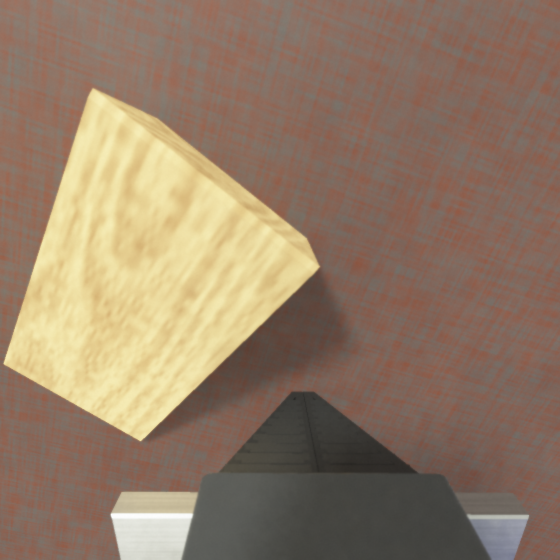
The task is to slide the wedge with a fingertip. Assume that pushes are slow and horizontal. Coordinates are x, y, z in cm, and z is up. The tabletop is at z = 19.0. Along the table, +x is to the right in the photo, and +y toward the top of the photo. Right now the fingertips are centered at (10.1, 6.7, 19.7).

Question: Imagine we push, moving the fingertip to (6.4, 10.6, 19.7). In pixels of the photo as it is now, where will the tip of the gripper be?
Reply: (196, 303)

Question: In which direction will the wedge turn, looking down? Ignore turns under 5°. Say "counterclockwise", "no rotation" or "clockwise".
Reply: no rotation
